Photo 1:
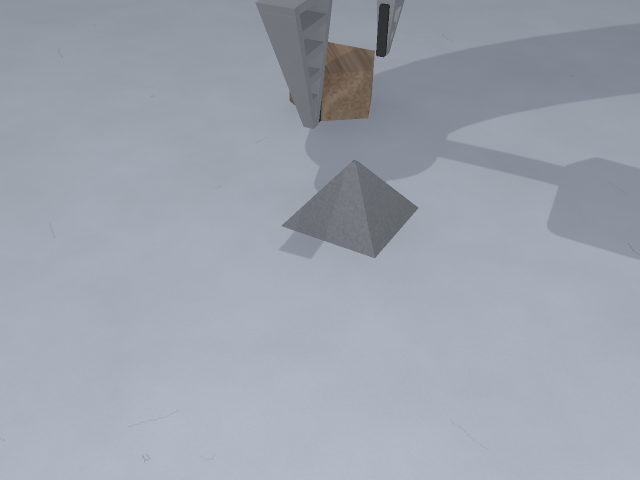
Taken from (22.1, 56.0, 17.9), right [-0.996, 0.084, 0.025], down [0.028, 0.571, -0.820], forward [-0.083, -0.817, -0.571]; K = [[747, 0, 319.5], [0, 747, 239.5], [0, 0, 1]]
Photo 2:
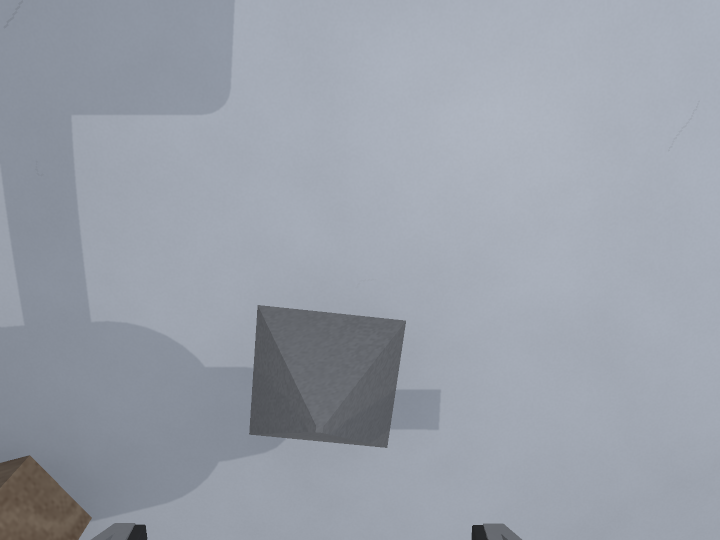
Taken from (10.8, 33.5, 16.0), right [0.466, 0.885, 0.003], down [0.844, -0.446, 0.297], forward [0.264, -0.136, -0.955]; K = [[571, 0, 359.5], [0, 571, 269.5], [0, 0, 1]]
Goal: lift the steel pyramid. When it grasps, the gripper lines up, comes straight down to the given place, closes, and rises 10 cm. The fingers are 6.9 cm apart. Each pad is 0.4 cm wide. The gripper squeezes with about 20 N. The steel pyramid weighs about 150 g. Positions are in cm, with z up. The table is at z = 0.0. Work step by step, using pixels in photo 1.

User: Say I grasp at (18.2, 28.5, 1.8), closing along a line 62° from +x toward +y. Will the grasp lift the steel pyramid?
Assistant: Open fingertips: (313, 220) and (373, 146)
Their height above the table: 1.8 cm
Way in: clear.
The fingers overlap it by 0.9 cm from their tips.
They meet a corner or a slope.
That's too steep for friction to hold.
Answer: No
